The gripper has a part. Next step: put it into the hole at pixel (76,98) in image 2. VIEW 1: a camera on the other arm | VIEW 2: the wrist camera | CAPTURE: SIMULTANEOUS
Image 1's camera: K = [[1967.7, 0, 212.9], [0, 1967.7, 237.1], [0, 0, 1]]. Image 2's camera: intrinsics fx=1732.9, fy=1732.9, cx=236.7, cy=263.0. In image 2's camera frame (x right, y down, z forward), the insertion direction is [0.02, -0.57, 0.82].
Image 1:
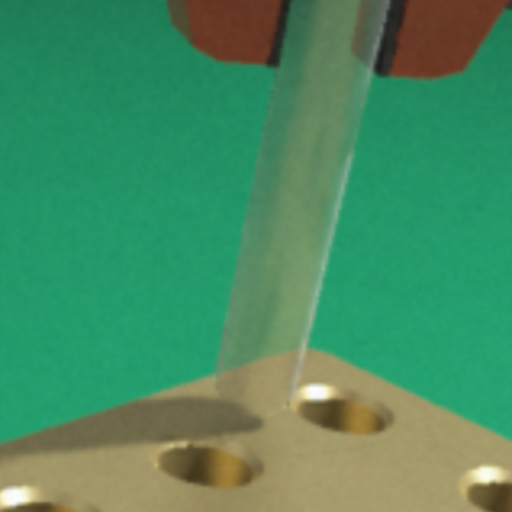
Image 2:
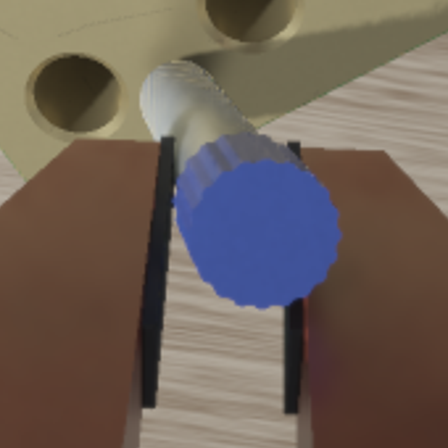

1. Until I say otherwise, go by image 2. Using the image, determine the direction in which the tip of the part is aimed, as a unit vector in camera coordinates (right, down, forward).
[-0.12, -0.23, 0.97]
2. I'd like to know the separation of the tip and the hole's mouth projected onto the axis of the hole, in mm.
3.1 mm
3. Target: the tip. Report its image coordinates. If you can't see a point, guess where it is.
[178, 98]
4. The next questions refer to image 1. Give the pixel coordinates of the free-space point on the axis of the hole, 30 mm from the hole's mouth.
[395, 147]
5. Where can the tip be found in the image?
[253, 389]
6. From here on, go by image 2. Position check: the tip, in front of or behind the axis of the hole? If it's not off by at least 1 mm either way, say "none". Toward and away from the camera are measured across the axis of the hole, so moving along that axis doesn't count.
In front
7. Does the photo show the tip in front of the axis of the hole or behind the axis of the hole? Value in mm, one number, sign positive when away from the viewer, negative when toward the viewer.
-3.7
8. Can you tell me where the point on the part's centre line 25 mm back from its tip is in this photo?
[200, 134]
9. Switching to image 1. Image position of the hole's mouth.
[342, 409]
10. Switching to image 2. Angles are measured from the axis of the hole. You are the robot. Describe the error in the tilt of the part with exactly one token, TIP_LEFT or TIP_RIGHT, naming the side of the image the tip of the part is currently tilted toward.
TIP_LEFT
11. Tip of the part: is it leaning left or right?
Left.
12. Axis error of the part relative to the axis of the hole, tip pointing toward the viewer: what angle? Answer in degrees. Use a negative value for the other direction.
-23
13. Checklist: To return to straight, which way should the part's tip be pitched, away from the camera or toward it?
The tip should be pitched 23° toward the camera.
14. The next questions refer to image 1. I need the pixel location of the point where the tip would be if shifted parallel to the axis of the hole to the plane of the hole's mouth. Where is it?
[248, 416]
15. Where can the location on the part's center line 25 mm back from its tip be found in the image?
[291, 215]
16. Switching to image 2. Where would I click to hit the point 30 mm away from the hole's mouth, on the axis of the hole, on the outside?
[47, 252]
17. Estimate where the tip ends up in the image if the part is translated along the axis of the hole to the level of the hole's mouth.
[179, 84]
